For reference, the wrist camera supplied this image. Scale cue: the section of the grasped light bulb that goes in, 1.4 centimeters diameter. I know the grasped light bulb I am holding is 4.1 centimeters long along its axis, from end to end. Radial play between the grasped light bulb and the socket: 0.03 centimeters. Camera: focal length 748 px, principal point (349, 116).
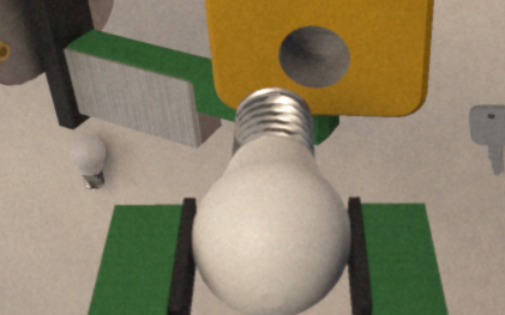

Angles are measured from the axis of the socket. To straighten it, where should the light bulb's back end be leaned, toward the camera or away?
It should be leaned toward the camera.
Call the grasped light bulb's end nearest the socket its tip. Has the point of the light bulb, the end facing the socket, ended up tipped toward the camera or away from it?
Toward the camera
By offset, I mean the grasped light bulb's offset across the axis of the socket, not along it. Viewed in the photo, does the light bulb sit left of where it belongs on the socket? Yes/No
Yes
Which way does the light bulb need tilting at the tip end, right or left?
Right
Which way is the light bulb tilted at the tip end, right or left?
Left
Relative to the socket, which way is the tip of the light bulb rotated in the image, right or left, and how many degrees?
Left, 8 degrees
